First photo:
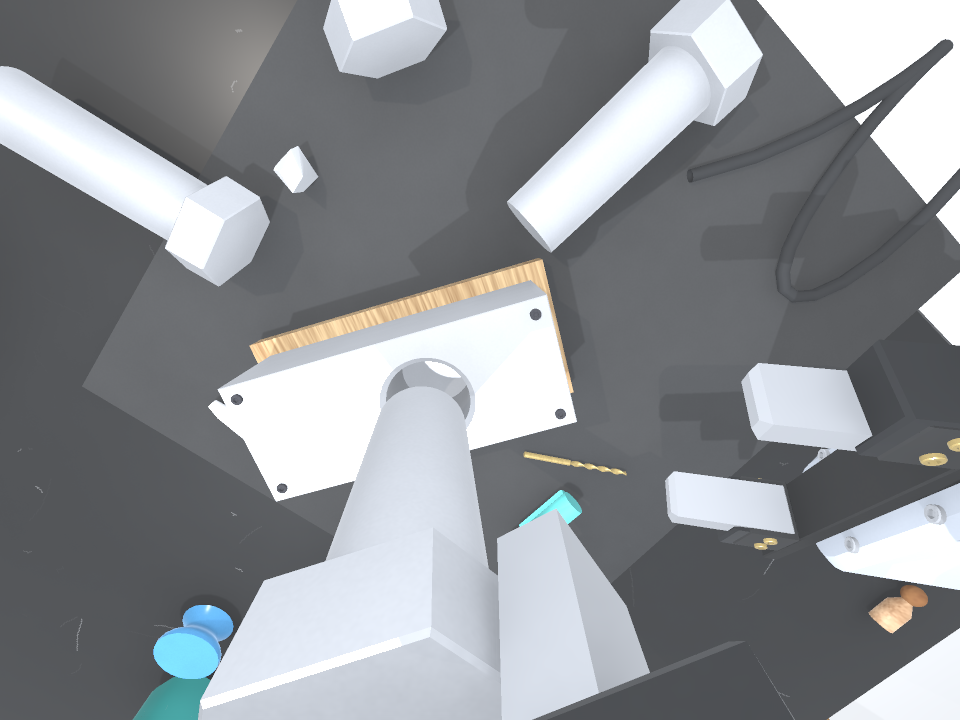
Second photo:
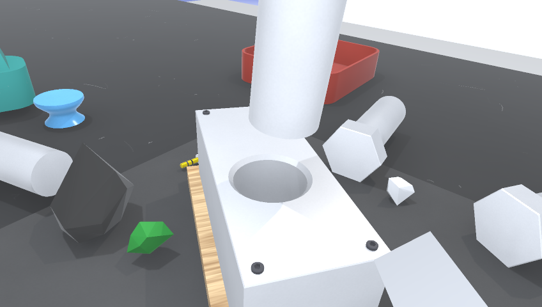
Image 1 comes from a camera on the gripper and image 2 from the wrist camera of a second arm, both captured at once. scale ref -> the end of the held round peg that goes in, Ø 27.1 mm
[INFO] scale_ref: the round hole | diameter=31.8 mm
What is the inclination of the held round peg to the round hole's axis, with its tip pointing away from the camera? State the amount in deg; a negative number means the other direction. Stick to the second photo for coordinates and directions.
4
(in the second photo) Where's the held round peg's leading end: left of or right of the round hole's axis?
right
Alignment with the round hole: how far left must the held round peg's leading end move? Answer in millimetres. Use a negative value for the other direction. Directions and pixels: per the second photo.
3.6
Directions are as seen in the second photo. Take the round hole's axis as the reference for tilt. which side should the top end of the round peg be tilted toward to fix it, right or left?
left
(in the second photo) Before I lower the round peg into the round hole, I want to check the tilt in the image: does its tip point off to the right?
No
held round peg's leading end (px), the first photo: (421, 428)
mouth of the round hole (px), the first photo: (427, 403)
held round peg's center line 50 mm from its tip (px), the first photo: (411, 533)
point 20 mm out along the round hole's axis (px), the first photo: (421, 428)
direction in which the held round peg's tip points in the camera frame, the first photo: [-0.10, -0.25, 0.96]
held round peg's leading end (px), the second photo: (283, 119)
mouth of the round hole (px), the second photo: (270, 175)
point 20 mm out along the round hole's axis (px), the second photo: (273, 134)
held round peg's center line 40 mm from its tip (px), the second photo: (300, 10)
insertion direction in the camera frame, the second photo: [-0.05, 0.85, 0.53]
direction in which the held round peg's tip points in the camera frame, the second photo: [-0.11, 0.80, 0.59]
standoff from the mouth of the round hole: 27.2 mm
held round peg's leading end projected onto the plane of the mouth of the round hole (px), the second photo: (279, 177)
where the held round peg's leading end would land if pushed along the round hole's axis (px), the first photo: (430, 394)
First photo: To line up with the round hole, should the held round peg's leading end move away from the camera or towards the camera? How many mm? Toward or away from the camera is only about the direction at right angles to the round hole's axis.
away, 3.7 mm
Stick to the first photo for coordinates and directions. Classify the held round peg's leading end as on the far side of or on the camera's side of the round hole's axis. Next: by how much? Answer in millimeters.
camera's side, 3.7 mm
